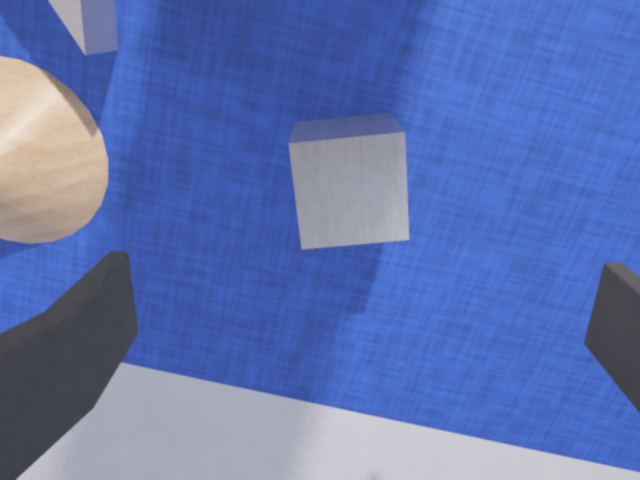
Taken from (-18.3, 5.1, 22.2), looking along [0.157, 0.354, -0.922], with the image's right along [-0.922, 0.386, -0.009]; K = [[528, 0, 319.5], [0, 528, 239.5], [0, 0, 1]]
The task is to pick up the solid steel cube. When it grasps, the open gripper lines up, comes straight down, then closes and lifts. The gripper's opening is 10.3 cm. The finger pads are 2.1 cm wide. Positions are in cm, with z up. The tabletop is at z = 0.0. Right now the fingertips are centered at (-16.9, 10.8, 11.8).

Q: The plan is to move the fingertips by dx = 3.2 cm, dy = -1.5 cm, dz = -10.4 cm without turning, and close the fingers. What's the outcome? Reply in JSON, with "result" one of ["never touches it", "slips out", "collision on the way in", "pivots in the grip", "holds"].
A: {"result": "collision on the way in"}

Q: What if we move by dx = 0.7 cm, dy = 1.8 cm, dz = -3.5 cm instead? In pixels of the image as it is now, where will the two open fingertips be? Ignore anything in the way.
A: (183, 293) and (527, 301)

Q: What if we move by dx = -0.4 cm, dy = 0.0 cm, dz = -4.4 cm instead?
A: (194, 218) and (537, 226)

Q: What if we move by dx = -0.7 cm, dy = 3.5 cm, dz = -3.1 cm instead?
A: (247, 330) and (590, 338)

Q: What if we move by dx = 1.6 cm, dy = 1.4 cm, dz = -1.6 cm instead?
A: (129, 328) and (517, 337)

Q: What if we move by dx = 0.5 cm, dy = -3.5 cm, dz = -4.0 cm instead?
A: (101, 126) and (479, 134)

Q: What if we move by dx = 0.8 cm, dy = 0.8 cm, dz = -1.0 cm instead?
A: (134, 314) and (547, 323)

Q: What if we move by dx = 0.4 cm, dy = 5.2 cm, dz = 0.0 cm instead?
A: (222, 461) and (618, 470)
